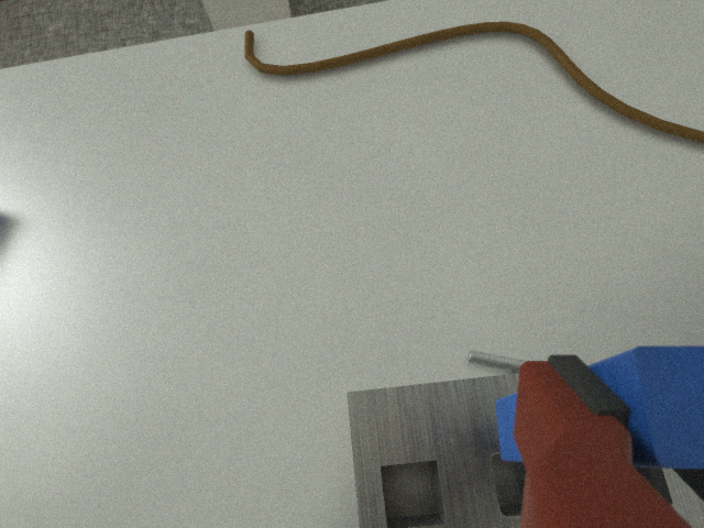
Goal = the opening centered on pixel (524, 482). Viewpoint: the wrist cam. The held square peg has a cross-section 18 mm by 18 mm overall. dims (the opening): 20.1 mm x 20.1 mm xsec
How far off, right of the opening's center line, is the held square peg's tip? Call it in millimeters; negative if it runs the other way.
-4.9
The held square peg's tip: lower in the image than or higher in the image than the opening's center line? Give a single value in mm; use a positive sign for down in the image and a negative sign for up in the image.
-16.6
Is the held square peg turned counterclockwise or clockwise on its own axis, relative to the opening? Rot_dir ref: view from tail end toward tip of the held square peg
clockwise
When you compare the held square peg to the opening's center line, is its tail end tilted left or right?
right
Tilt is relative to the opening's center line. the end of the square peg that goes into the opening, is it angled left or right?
left
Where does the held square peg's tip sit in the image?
[527, 429]
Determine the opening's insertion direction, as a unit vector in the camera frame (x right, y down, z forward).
[0.07, 0.36, 0.93]
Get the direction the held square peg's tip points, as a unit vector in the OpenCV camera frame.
[0.00, 0.37, 0.93]
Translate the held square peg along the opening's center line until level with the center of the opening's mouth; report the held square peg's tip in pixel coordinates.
[504, 432]
